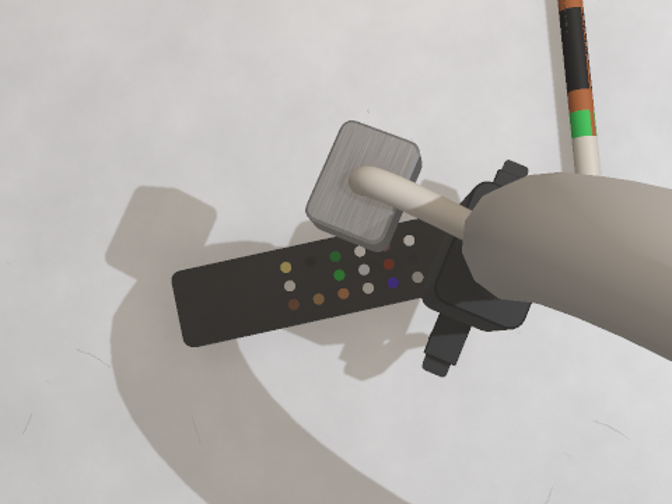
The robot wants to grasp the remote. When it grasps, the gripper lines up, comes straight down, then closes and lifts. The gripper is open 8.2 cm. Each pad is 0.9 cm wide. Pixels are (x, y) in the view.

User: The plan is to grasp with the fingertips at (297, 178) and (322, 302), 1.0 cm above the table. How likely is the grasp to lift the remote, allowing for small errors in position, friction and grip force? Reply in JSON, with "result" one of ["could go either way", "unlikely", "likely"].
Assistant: {"result": "unlikely"}
